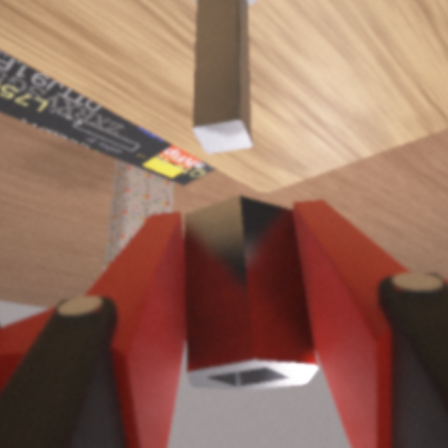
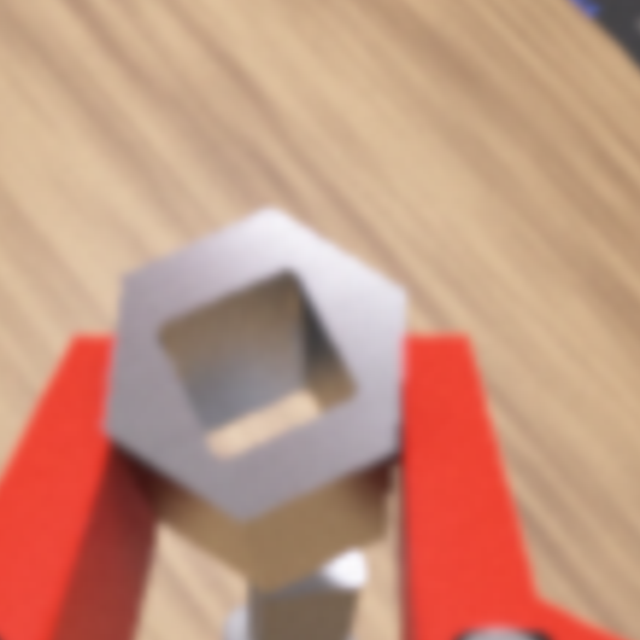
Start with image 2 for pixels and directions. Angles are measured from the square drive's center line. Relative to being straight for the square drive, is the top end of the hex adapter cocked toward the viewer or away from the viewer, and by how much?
Toward the viewer, 7°
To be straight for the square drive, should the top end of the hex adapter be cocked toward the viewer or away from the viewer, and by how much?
Away from the viewer, 7°
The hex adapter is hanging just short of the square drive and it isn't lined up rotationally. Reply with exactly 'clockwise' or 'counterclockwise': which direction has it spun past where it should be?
counterclockwise
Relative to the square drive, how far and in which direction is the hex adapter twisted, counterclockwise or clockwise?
It's twisted 14° counterclockwise.
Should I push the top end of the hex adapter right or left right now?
Right
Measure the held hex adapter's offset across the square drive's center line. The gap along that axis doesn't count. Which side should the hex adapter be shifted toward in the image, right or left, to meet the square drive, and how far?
Right, 3 mm
